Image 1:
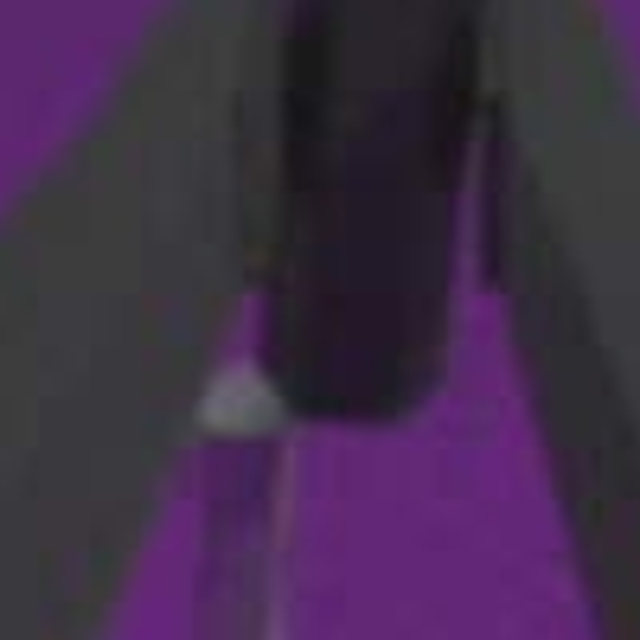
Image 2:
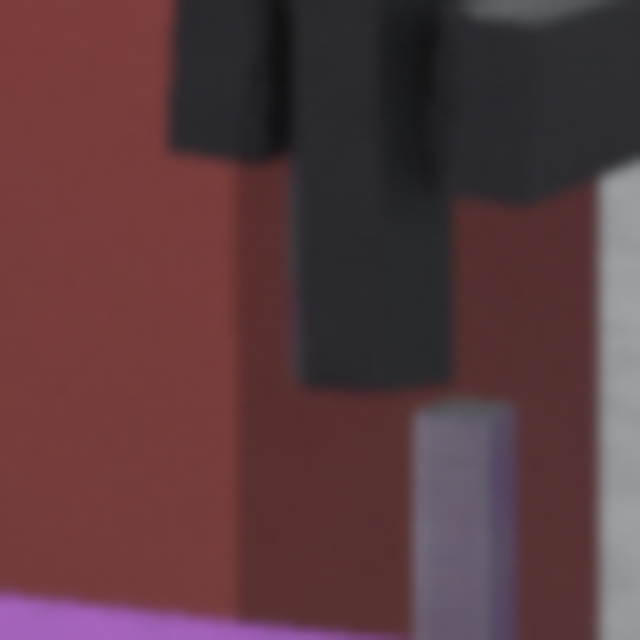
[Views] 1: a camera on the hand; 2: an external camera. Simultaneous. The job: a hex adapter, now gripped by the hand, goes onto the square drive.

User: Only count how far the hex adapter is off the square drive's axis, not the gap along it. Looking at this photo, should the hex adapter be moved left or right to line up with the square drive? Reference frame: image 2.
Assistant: It should be moved right.

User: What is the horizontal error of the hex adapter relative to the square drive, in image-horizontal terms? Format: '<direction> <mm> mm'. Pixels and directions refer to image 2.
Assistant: left 7.6 mm
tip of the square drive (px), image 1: [250, 411]
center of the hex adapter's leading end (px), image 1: [347, 379]
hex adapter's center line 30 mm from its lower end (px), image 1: [386, 33]
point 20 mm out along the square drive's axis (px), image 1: [263, 177]
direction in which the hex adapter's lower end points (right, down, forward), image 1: [-0.11, 0.95, 0.30]
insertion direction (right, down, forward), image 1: [-0.08, 0.96, 0.26]
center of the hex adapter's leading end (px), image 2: [373, 381]
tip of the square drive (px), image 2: [465, 409]
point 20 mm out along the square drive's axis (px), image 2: [465, 170]
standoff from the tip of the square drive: 2.1 mm
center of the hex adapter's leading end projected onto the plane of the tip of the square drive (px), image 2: [373, 406]
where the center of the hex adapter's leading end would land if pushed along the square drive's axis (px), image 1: [345, 403]

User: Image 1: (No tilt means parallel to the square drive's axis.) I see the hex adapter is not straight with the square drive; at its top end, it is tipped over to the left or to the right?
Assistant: It is tipped to the right.

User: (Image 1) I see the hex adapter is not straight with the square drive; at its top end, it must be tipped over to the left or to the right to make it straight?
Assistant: It must be tipped to the left.
